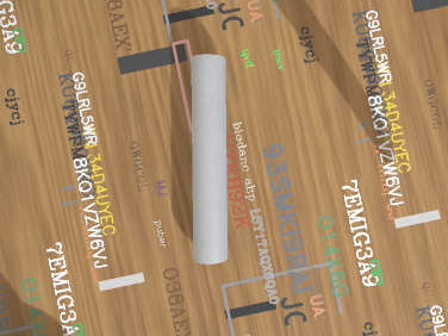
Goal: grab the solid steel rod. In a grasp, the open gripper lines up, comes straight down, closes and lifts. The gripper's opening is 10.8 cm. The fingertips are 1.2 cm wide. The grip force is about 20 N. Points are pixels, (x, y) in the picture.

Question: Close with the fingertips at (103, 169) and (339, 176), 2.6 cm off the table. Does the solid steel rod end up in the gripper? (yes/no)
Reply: no
